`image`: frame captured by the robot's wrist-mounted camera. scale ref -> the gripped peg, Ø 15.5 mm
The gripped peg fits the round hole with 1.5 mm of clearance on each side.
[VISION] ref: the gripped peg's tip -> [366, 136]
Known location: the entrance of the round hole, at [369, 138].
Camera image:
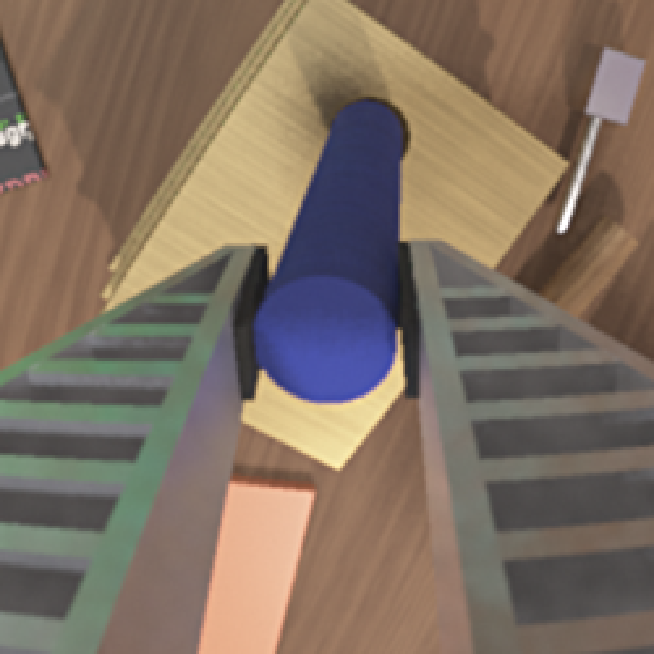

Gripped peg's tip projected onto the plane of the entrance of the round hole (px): [363, 133]

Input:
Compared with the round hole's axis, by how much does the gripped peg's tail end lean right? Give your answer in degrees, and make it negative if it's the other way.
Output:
-12

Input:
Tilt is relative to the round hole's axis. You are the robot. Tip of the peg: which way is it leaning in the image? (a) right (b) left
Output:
a
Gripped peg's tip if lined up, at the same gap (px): [372, 141]
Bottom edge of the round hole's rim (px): [369, 178]

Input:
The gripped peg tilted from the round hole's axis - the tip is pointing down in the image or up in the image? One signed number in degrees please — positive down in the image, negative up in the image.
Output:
-1
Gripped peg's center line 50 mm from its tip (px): [351, 209]
